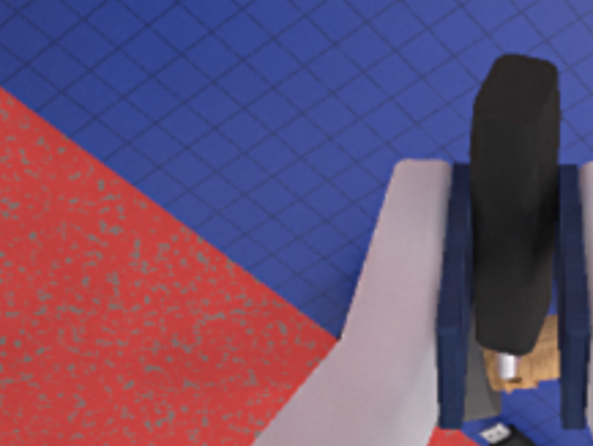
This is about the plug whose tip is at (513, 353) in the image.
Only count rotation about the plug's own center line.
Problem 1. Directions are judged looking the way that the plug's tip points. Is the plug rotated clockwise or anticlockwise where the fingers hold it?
Clockwise
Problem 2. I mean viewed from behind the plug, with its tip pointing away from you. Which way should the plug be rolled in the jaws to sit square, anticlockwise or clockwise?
Anticlockwise
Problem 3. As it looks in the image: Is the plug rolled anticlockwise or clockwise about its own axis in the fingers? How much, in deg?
Clockwise, 17°
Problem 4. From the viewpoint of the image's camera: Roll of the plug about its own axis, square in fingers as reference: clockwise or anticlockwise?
Clockwise
